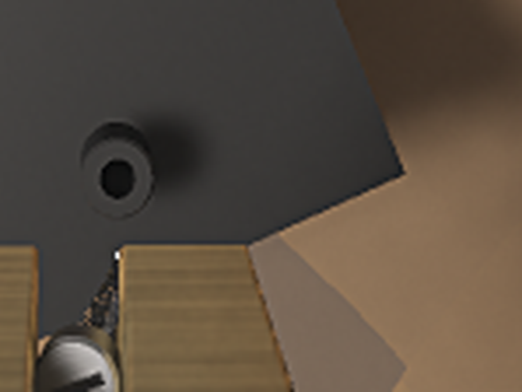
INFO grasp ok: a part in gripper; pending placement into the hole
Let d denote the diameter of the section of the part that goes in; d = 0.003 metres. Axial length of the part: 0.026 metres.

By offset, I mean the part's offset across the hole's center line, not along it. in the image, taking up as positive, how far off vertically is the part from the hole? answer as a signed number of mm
+2.6 mm
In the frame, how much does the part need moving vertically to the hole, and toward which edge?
2.6 mm, toward the bottom edge
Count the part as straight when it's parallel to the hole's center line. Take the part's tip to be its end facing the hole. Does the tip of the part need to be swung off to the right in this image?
No.
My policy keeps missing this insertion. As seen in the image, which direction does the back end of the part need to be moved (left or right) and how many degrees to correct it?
Right, 10 degrees
